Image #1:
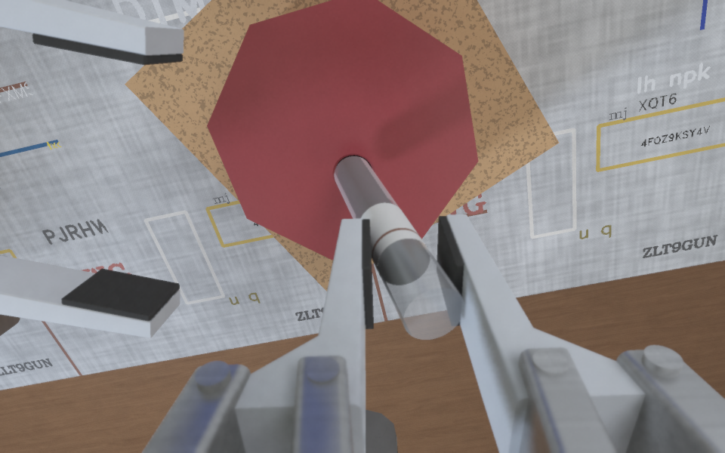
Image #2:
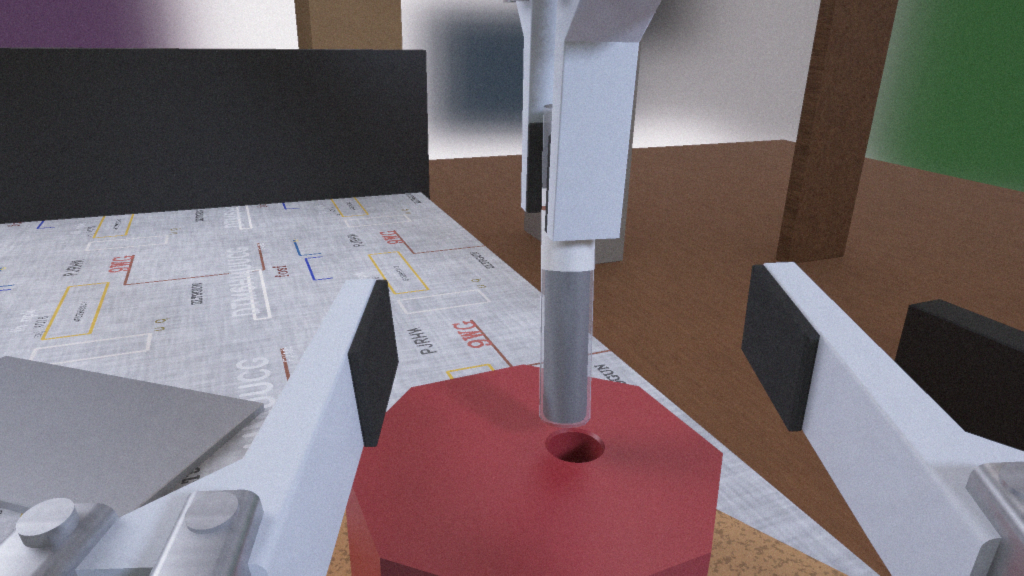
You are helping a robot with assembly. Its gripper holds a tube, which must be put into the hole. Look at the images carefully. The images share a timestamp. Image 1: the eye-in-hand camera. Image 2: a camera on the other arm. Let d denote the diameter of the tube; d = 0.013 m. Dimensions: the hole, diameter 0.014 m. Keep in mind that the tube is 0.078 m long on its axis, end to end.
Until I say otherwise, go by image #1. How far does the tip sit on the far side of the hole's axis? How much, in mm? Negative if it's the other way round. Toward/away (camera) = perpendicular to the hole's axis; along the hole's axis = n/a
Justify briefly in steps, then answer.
Image #1: tip at [352, 173], hole at [353, 173]
Image #2: tip at [564, 420], hole at [574, 444]
Let g be the gap along the axis, d the offset away from image #1's camera, and s the offset to the right in image #1
s ≈ -0.6 mm
In image #1 it looks -0.3 mm out along the axis: 0.35 g + 0.94 d + 0.01 s = -0.3
In image #2 it looks 5.9 mm out along the axis: 0.82 g + 0.13 d + 0.55 s = 5.9
Solving: g = 8.1 mm, d = -3.3 mm
Answer: -3.3
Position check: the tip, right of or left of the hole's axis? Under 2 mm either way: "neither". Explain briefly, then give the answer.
Tip at [352, 173], hole at [353, 173]
Gap along the axis ≈ 8.1 mm
Pushed straight in, it lands at [352, 165]
Its miss has a component of 1.7 px left
Scale that way ≈ 2.74 px/mm
Offset = 1.7 / 2.74 = 0.6 mm
Answer: neither
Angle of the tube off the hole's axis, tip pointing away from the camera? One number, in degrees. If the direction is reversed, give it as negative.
-1
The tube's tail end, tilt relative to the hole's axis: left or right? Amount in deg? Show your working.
Tip at [352, 173]
50 mm back along its center line: [393, 245]
If it were straight, that would be at [347, 242]
The difference has a component of 46.6 px right
At about 4.0 px/mm, that's 46.6 / 4.0 = 11.6 mm
Its tail end leans asin(11.6 / 50) = 13° that way, so its tip points left
Answer: 13° right
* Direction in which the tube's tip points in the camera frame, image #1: [-0.24, -0.47, 0.85]
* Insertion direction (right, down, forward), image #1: [-0.01, -0.46, 0.89]
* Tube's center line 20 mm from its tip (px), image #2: [566, 343]
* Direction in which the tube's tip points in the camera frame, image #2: [-0.01, 0.99, 0.14]
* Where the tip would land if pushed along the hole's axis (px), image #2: [563, 446]
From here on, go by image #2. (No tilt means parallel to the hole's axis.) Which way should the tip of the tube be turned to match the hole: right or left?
Left
